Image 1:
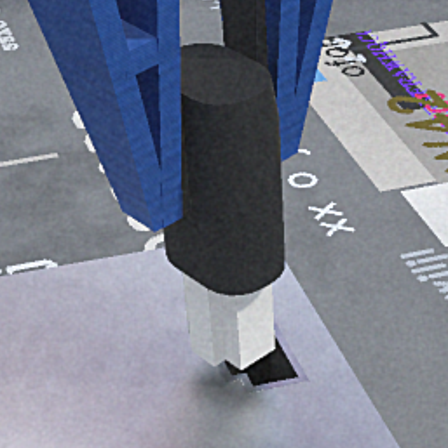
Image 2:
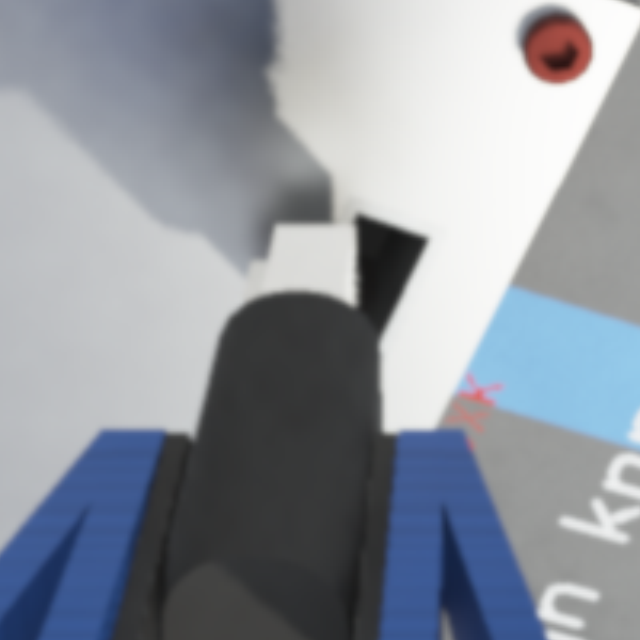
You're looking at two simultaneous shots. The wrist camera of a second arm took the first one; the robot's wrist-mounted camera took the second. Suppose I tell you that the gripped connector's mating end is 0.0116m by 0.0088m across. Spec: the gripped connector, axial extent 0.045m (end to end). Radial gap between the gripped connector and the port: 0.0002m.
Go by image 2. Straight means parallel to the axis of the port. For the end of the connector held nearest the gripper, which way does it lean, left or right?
left
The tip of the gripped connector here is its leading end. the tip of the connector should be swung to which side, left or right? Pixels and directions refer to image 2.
left
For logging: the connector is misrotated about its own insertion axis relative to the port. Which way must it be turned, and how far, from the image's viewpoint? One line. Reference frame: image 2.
clockwise 24 degrees
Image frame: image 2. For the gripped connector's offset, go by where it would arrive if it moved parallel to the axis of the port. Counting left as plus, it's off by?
4.4 mm
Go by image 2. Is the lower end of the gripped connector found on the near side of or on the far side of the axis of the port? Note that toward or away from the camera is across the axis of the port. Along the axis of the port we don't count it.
Near side
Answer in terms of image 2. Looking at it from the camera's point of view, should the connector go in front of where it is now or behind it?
behind
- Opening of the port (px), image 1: (262, 357)
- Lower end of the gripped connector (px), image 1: (231, 342)
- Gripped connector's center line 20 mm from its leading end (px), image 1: (223, 231)
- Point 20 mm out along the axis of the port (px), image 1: (265, 245)
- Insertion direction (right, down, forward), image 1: [-0.01, 0.76, 0.65]
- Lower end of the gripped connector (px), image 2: (317, 284)
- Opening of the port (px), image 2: (368, 280)
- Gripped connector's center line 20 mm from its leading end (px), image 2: (295, 424)
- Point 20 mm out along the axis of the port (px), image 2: (372, 416)
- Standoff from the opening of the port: 3.8 mm
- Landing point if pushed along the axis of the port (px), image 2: (318, 260)
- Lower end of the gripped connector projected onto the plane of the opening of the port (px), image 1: (231, 362)
